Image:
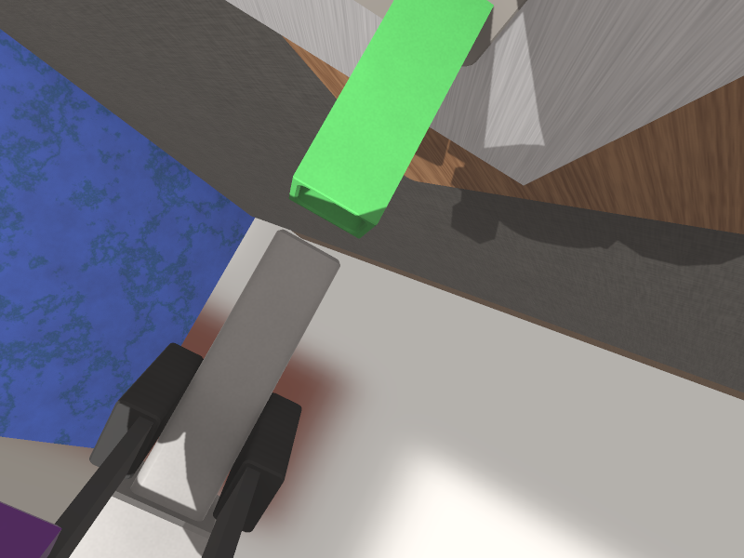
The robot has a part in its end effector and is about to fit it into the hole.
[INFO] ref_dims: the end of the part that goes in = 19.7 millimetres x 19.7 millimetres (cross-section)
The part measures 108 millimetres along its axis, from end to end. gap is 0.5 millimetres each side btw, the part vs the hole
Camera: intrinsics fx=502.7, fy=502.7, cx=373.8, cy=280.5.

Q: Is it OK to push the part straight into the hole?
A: Yes. It's lined up and straight, so slide it straight in.
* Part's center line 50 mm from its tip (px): [220, 406]
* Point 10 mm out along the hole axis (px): [312, 240]
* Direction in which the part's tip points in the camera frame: [0.46, -0.87, 0.16]
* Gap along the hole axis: 12.5 mm
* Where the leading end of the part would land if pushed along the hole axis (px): [329, 211]
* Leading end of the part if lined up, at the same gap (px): [308, 248]
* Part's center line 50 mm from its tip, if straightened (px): [221, 406]
